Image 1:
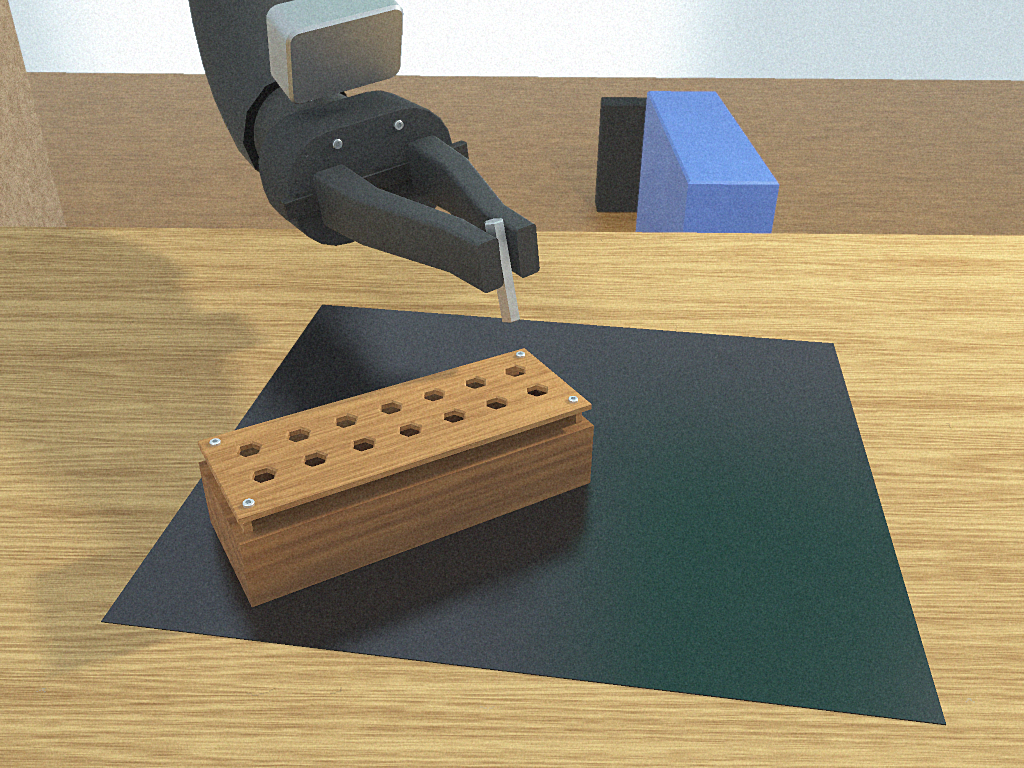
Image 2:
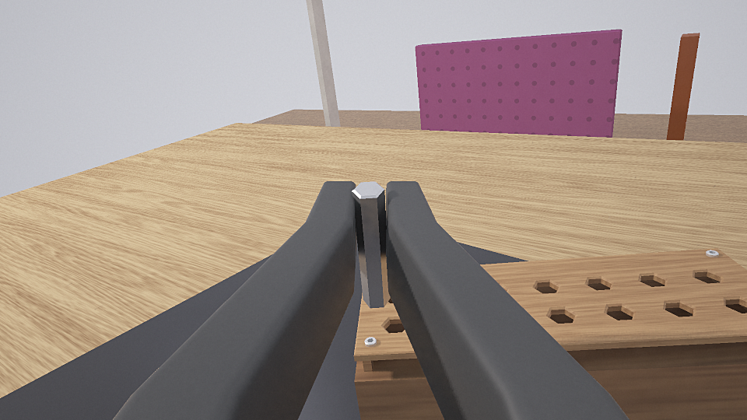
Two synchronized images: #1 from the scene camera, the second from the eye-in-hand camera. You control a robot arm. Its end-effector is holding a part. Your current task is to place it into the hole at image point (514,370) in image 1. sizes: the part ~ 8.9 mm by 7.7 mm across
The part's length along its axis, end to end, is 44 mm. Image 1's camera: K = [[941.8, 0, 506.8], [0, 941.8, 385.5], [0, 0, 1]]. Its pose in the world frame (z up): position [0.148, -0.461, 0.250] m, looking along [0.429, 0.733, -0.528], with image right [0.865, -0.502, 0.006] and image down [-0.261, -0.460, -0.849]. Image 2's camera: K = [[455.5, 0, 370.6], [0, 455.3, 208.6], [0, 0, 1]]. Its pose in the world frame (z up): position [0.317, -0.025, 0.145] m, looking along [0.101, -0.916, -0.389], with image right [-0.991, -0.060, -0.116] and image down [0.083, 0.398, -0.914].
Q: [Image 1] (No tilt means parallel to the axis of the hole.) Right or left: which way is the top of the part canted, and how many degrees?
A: Left, 10 degrees
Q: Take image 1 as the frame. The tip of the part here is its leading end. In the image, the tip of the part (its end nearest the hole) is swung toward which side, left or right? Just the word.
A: right
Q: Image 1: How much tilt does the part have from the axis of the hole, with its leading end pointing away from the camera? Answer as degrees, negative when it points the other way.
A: -9
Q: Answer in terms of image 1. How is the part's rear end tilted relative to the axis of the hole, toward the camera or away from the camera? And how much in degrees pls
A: 9° away
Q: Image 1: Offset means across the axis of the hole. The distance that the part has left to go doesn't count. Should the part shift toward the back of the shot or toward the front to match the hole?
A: Toward the front
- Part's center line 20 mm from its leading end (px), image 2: (373, 254)
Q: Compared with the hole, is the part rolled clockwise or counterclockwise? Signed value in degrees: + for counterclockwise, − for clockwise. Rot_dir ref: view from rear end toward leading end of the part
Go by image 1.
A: +3
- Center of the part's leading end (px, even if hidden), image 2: (376, 300)
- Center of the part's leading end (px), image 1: (511, 320)
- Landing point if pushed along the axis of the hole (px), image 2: (382, 345)
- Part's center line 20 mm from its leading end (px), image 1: (503, 275)
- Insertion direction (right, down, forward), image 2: [0.12, 0.91, 0.39]
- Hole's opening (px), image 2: (395, 324)
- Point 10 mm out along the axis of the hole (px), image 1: (515, 350)
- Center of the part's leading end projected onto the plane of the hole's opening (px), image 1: (510, 357)
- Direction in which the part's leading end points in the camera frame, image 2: [0.06, 0.80, 0.59]
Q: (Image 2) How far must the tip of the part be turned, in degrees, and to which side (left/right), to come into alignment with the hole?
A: 2 degrees, right
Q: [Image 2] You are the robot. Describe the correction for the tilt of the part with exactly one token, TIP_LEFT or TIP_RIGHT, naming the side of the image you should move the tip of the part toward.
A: TIP_RIGHT
